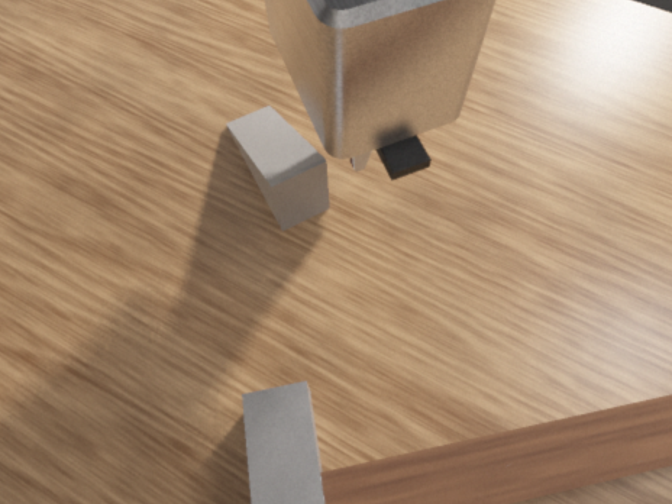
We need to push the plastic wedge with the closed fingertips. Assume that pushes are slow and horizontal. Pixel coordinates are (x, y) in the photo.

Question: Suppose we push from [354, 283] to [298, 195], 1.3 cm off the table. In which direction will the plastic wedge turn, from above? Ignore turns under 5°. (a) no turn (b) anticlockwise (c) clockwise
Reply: a
